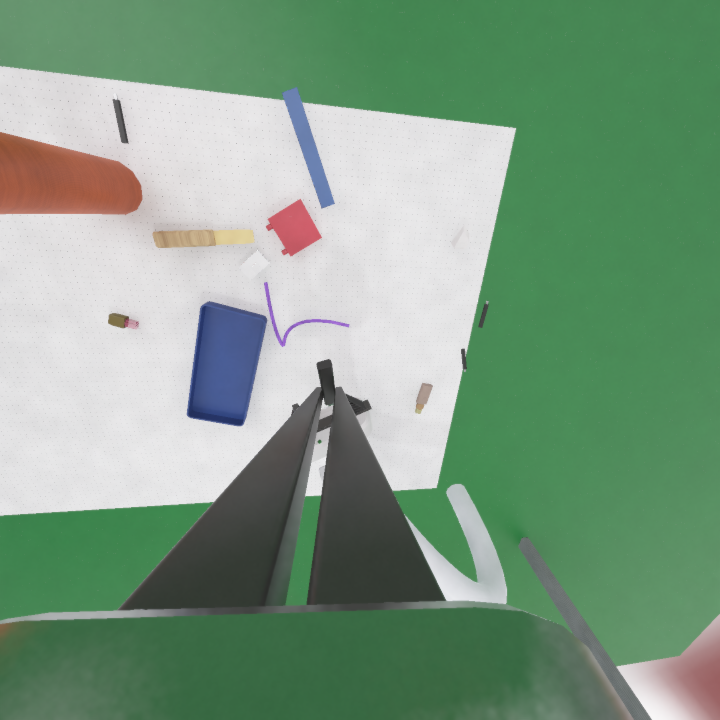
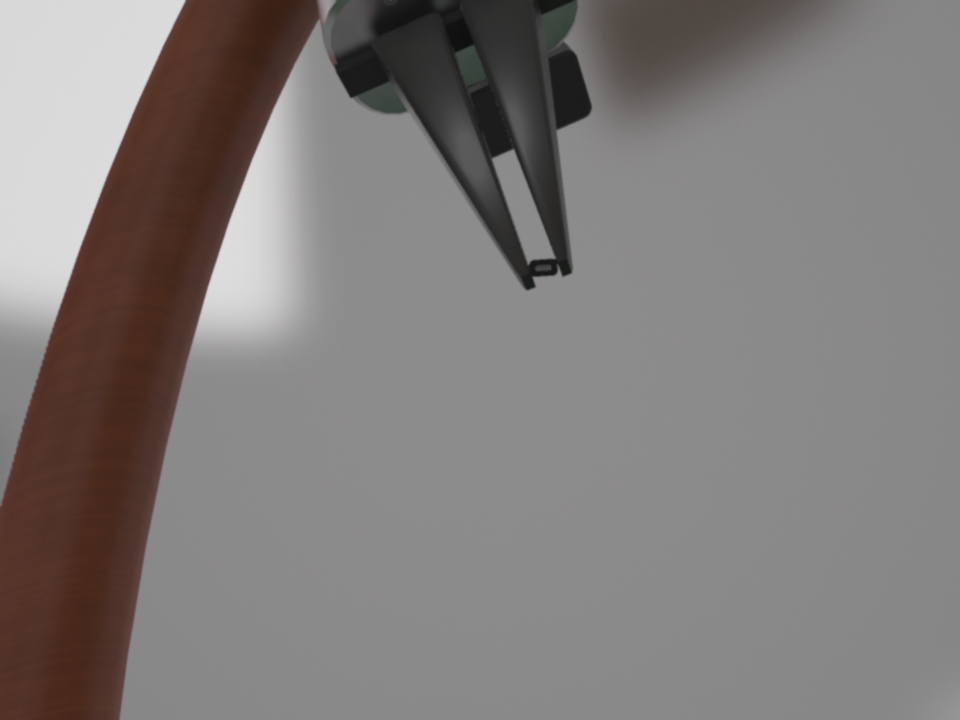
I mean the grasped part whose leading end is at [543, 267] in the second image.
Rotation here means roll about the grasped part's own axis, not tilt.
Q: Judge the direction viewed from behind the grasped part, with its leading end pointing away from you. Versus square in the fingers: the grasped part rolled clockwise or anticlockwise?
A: Anticlockwise
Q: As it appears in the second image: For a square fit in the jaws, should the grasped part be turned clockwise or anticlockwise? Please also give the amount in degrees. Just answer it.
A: Anticlockwise, 17°
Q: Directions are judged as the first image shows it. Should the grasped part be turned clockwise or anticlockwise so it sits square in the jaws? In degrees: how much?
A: Clockwise, 17°
